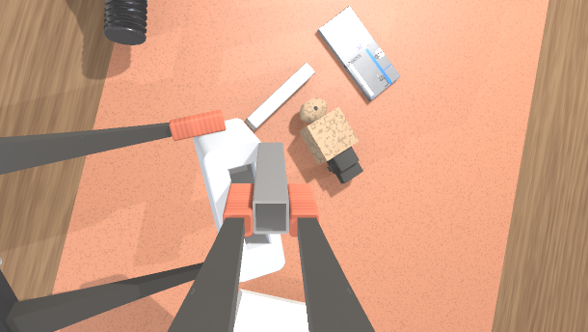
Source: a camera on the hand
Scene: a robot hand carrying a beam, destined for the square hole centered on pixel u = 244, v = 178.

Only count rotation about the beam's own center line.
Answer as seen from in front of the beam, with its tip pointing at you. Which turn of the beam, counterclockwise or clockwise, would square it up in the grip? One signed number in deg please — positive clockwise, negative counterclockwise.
0
